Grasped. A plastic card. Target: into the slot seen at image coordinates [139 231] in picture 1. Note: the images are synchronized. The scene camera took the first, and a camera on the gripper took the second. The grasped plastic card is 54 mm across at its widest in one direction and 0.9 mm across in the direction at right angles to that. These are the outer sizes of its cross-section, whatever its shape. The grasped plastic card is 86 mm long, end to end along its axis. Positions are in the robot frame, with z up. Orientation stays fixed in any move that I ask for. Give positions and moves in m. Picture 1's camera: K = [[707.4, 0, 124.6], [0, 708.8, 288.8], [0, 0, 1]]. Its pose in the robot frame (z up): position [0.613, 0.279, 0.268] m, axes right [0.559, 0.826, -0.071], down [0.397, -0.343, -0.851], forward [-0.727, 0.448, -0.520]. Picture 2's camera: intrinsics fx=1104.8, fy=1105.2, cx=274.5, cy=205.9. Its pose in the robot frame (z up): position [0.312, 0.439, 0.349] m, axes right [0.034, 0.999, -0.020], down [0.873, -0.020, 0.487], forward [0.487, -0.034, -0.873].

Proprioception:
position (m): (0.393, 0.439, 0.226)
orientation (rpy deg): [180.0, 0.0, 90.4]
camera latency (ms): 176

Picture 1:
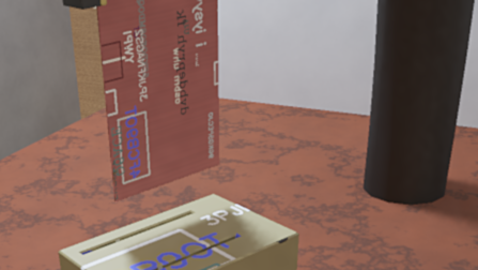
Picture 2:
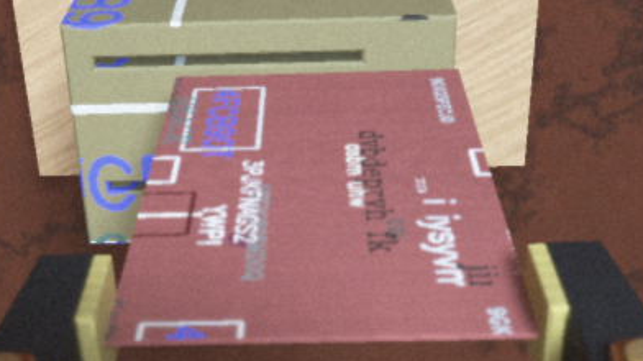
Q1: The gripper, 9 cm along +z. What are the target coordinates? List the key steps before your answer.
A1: Now at (0.393, 0.439, 0.226)
Move by (0.000, 0.000, 0.090)
x: 0.393 + 0.000 = 0.393
y: 0.439 + 0.000 = 0.439
z: 0.226 + 0.090 = 0.316
Answer: (0.393, 0.439, 0.316)
